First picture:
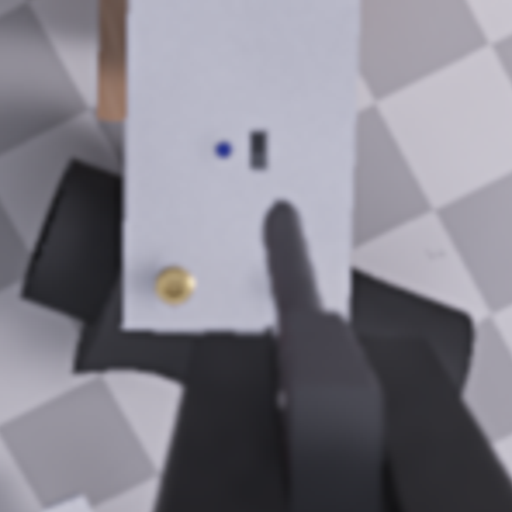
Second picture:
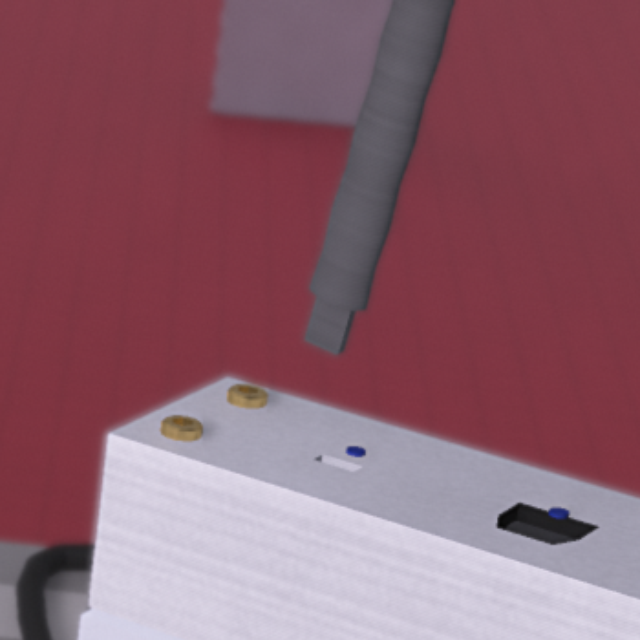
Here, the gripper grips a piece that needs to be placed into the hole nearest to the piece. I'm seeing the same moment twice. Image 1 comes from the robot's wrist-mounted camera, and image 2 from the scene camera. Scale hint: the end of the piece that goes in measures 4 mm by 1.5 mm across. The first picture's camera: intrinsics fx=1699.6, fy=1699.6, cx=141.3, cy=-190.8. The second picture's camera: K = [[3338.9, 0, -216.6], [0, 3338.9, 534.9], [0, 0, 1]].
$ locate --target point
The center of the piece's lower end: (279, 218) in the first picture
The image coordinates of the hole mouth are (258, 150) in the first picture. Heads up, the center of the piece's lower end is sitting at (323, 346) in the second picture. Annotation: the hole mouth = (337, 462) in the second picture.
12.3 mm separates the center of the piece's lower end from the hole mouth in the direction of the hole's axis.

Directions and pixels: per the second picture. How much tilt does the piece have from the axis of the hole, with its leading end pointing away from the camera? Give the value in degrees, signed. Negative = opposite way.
4.0
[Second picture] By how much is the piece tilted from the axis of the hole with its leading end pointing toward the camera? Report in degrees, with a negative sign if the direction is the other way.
-4.0
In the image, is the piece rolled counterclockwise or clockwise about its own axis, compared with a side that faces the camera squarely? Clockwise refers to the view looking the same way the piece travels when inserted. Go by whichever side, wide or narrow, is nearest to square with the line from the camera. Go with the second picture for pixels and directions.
clockwise
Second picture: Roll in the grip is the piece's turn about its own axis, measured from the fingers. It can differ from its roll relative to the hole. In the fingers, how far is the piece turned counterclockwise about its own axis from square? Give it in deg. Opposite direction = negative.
0.0
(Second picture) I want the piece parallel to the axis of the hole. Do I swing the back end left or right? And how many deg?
left, 7.7°
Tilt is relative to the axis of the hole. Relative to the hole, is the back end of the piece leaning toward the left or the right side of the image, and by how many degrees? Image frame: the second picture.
Toward the right side, 7.7 degrees
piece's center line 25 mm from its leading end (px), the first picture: (295, 291)
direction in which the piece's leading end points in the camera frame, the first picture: [0.03, -0.02, 1.00]
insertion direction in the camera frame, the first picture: [0.03, -0.17, 0.99]
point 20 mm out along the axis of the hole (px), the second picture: (364, 275)
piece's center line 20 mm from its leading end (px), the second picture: (376, 163)
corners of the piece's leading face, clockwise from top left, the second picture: (303, 340), (310, 337), (344, 353), (337, 356)
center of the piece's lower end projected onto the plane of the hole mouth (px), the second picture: (308, 460)
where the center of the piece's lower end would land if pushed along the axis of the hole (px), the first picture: (274, 172)
